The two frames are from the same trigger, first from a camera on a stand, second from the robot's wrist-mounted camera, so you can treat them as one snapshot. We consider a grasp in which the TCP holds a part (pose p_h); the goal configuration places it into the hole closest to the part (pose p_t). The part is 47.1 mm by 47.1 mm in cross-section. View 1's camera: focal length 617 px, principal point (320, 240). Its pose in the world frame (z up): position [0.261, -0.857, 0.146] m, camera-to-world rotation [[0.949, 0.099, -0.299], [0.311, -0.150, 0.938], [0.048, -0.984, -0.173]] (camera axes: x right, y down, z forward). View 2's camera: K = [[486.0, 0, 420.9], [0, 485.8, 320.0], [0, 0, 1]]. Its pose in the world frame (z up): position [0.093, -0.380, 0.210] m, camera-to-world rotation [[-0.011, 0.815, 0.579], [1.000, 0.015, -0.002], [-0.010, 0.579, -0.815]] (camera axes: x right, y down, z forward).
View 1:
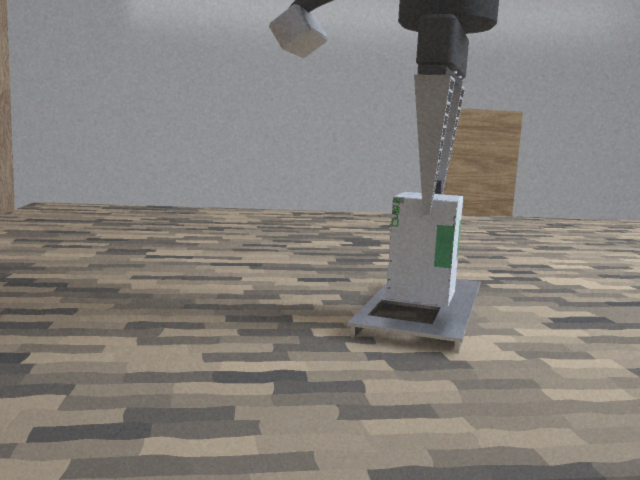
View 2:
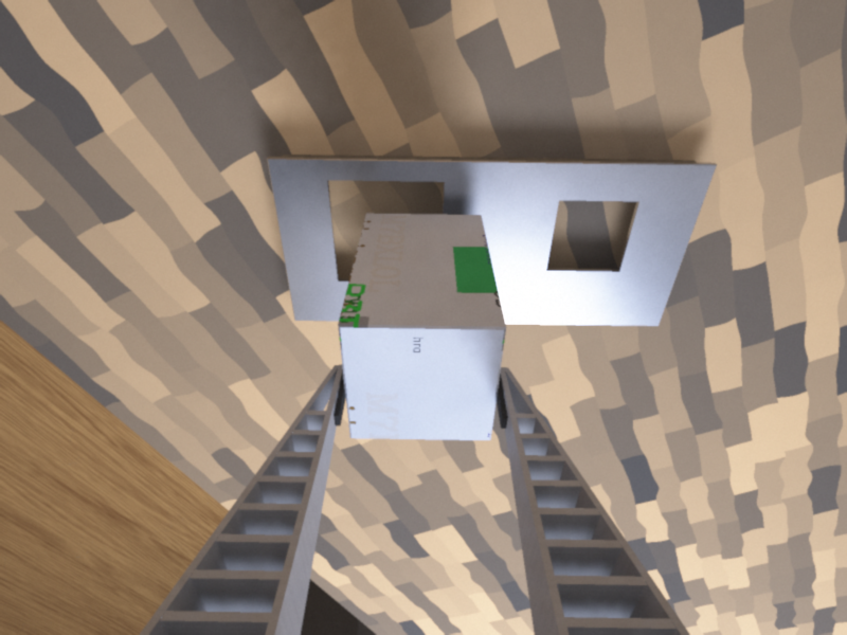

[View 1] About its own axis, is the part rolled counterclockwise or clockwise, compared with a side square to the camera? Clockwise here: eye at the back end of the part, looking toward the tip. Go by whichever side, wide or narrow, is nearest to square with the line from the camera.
clockwise

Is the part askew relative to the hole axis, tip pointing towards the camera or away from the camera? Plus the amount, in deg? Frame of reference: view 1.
0 deg

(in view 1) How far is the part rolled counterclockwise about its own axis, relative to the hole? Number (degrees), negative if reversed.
0

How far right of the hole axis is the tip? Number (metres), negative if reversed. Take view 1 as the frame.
0.0114

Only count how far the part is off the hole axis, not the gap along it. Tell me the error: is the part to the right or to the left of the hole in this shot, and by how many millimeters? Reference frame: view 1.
To the right, 11.4 millimeters

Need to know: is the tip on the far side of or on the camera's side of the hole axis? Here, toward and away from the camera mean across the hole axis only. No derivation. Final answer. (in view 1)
far side

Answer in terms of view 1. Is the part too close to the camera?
No.

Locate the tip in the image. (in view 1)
(421, 295)

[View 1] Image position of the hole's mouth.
(405, 311)

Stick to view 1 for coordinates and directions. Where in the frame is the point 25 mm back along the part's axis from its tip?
(423, 264)

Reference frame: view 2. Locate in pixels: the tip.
(423, 264)

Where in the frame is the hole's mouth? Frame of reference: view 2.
(387, 234)

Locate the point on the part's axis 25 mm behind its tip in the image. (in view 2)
(422, 294)

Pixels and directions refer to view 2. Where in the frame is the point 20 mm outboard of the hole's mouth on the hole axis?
(384, 255)

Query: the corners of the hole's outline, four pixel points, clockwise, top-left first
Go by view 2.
(327, 180), (444, 181), (440, 282), (337, 281)

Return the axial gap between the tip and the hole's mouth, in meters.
0.0098

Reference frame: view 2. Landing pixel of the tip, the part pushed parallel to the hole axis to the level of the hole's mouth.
(423, 253)

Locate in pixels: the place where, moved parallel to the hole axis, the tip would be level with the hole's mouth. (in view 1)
(420, 307)
